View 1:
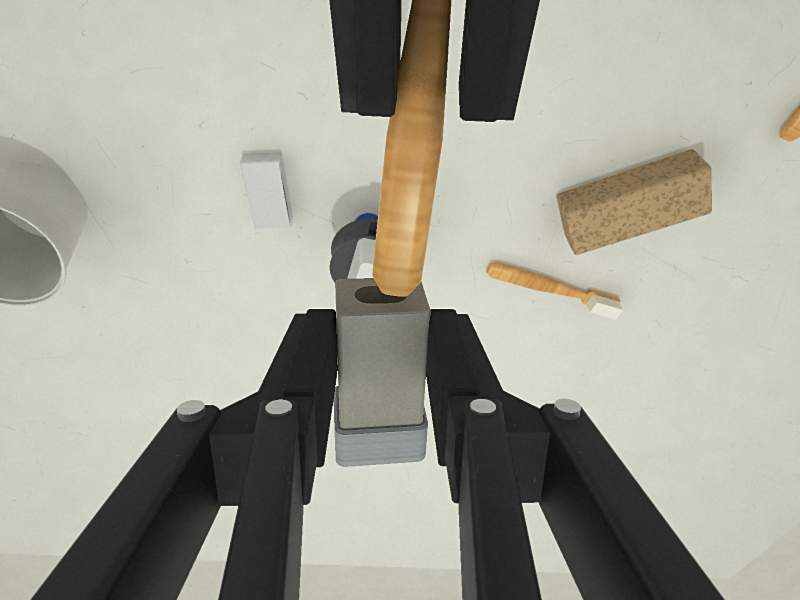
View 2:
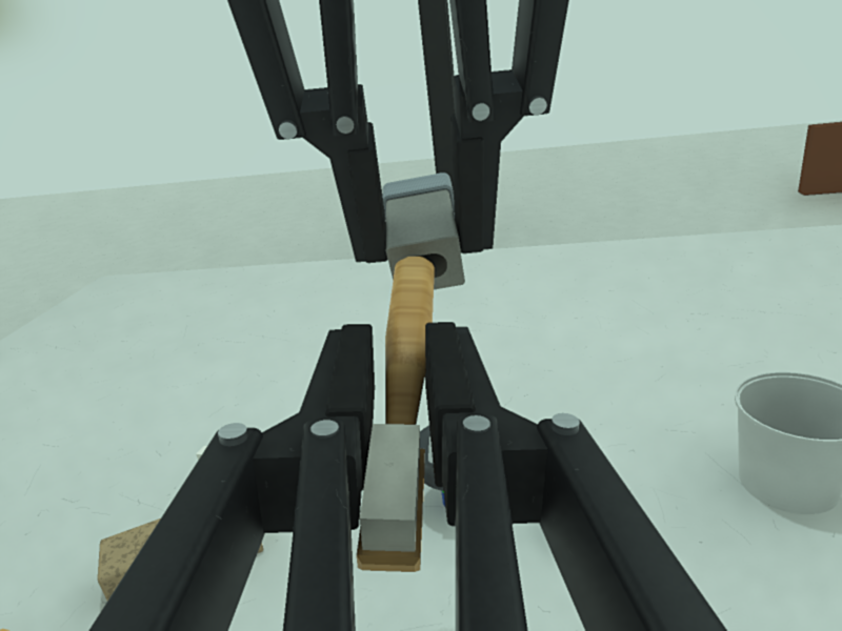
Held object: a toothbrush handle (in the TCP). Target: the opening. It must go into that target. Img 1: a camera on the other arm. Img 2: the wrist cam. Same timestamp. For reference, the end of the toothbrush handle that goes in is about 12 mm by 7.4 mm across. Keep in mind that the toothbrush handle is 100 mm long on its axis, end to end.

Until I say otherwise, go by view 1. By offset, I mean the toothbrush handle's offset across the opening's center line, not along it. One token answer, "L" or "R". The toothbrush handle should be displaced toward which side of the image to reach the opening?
L

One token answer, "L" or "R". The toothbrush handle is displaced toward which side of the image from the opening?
R

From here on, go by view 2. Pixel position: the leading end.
[415, 262]

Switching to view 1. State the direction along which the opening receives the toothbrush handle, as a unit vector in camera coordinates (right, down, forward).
[-0.03, 0.86, 0.52]

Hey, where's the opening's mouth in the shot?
[381, 294]

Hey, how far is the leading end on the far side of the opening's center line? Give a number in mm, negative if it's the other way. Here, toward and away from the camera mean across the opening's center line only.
-3.4

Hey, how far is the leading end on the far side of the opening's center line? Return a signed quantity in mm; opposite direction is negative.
-3.4

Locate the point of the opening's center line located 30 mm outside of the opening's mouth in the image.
[383, 178]

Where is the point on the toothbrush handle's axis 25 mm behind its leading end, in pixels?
[407, 192]

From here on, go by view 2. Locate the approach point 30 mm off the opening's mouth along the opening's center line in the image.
[432, 321]

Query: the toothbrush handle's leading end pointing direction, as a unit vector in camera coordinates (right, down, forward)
[0.03, -0.60, 0.80]

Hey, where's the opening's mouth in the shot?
[426, 267]

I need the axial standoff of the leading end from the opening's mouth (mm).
2.8

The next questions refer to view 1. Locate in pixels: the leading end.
[395, 291]

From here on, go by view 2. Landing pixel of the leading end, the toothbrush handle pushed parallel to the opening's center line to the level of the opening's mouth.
[414, 258]

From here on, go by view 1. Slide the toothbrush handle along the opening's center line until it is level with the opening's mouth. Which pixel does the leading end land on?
[394, 301]

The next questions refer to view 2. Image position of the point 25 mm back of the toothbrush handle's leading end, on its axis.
[410, 310]

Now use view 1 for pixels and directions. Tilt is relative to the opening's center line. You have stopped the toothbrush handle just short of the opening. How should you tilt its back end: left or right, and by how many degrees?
Left, 5°

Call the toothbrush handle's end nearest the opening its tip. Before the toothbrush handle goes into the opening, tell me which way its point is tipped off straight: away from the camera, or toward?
Toward

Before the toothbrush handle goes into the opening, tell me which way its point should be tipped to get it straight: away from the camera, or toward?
Away

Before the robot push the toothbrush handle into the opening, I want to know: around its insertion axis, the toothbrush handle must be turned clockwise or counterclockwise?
Counterclockwise

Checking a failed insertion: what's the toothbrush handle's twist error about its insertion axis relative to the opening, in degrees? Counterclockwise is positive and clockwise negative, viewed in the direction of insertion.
-10°

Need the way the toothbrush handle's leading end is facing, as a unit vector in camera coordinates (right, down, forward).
[-0.12, 0.87, 0.48]

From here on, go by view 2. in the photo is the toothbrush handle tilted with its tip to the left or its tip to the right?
right
